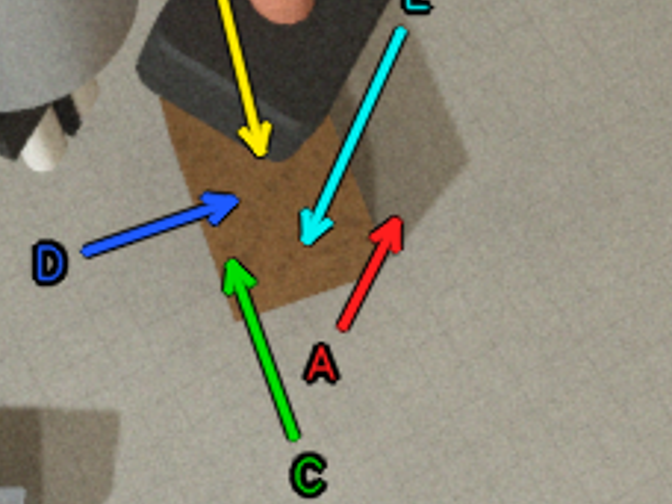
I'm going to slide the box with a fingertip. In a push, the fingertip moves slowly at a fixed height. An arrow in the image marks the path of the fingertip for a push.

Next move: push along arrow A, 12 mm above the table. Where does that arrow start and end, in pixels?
From (342, 326) to (395, 222)

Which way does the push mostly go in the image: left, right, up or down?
up

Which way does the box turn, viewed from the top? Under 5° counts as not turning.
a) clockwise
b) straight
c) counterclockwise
c
